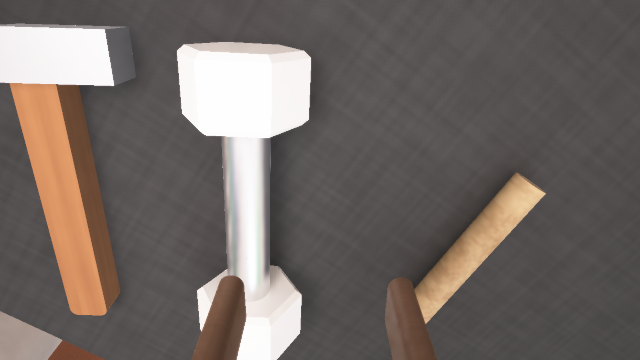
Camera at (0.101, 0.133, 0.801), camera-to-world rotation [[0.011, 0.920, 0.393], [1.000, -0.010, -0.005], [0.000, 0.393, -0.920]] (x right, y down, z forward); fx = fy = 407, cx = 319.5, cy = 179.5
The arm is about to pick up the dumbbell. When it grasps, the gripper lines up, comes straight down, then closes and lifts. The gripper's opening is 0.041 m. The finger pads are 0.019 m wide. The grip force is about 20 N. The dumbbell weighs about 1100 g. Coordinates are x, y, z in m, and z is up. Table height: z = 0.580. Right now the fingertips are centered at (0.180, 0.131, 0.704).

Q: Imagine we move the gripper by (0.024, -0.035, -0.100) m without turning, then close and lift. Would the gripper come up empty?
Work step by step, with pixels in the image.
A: Open fingertips: (216, 213) and (291, 214)
Their height above the table: 0.024 m
Way in: clear.
The fingers overlap it by 0.015 m from their tips.
Width at the pads: 0.024 m
Once gripped, the pads press on it head-on.
Weight: about 1100 g
Center of mass: (247, 212), 0.002 m horizontally from the middle of where it's gripped
The pads can hold that.
Answer: No.

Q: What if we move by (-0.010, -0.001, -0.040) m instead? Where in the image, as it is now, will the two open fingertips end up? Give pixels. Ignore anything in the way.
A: (259, 206) and (367, 207)

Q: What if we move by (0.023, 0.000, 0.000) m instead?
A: (252, 355) and (381, 357)
